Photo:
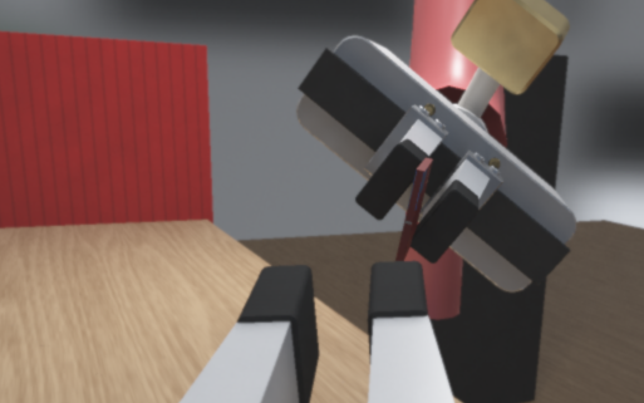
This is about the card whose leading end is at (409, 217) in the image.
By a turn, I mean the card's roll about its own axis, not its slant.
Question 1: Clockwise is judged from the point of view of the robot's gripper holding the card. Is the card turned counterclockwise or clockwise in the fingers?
clockwise
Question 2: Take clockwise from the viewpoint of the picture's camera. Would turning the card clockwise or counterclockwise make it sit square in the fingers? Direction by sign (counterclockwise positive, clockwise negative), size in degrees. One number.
-26
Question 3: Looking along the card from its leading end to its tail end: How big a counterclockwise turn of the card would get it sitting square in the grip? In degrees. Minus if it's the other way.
-26
